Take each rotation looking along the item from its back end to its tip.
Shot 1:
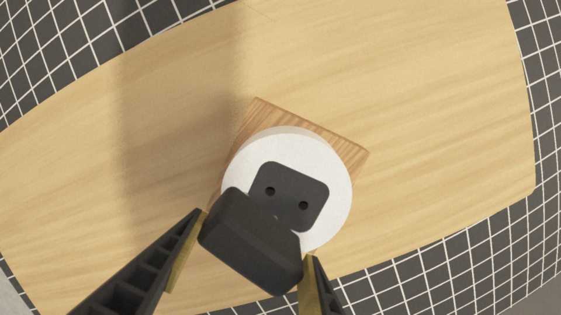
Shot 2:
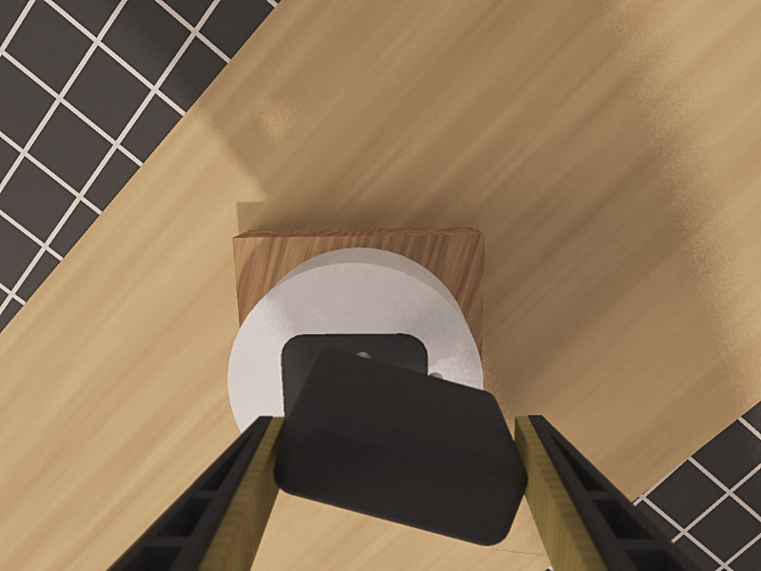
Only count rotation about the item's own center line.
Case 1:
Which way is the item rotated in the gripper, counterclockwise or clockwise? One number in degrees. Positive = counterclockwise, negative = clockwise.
-17
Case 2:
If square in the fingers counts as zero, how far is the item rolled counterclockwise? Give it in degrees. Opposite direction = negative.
-17
